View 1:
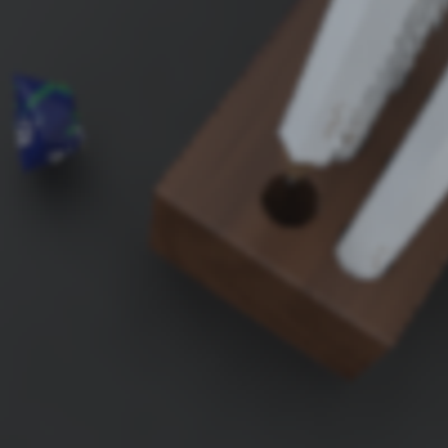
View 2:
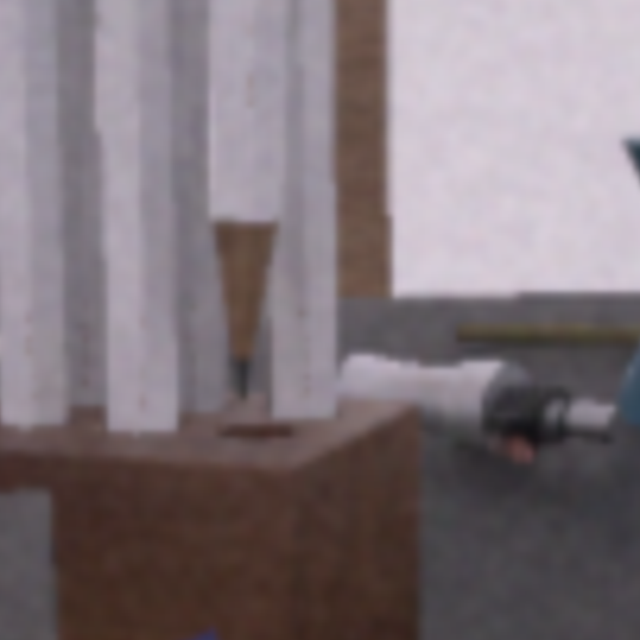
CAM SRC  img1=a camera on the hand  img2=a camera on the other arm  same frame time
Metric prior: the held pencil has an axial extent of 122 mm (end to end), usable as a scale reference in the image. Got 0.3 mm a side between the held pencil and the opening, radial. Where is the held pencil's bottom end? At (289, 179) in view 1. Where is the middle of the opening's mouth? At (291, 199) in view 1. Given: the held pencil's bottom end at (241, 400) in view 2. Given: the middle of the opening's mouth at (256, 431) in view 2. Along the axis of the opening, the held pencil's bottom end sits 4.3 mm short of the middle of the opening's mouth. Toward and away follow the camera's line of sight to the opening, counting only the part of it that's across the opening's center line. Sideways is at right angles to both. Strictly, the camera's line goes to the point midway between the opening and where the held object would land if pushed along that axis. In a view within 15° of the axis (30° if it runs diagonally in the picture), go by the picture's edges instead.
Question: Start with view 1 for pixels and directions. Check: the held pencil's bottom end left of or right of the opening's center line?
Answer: Left
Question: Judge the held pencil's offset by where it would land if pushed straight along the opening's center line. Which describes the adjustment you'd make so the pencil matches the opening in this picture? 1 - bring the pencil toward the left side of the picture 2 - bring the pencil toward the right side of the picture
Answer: 2
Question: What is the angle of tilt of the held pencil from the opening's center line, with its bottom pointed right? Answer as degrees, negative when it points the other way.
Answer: -1
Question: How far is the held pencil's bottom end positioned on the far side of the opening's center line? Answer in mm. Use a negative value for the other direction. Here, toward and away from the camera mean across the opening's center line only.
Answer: 2
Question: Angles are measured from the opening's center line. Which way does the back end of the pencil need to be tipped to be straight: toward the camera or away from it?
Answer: The back end needs to be tipped away from the camera.
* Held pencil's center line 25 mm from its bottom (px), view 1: (313, 132)
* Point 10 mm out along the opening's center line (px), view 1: (300, 180)
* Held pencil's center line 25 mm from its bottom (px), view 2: (245, 205)
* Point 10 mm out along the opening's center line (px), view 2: (255, 354)
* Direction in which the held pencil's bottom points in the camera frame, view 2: [-0.01, 0.97, 0.24]
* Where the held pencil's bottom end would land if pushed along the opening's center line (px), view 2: (241, 433)
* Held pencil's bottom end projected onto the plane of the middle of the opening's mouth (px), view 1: (286, 187)
